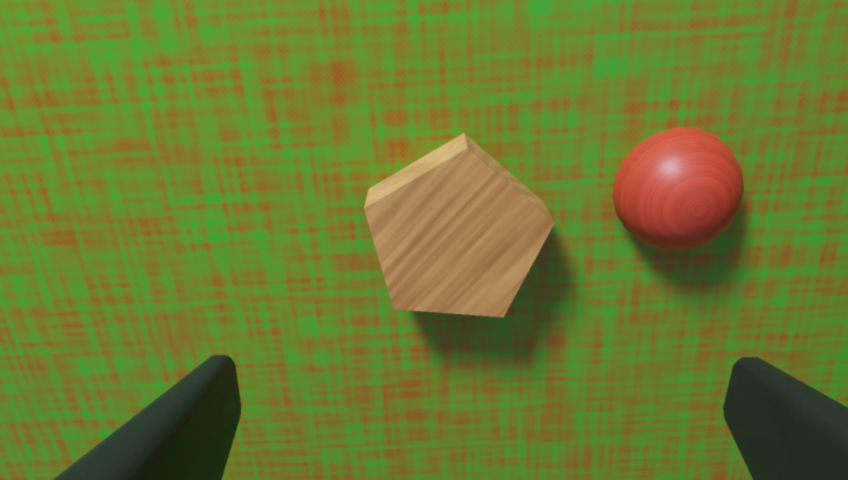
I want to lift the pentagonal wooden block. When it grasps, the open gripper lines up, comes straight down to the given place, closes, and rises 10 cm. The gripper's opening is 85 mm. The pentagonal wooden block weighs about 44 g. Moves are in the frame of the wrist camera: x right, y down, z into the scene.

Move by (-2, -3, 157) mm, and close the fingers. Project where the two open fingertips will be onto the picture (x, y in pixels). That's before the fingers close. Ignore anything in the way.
(343, 292) and (545, 292)

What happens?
It's held firmly, and lifts cleanly.

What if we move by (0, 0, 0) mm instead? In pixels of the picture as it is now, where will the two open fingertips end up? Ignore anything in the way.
(237, 385) and (726, 386)

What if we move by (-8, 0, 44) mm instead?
(259, 343) and (609, 345)

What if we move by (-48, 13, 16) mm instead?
(24, 429) and (450, 431)

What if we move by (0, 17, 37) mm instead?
(285, 421) and (650, 423)

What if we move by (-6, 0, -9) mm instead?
(181, 398) and (715, 400)

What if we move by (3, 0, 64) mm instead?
(317, 332) and (626, 332)

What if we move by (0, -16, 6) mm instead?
(249, 288) and (714, 289)
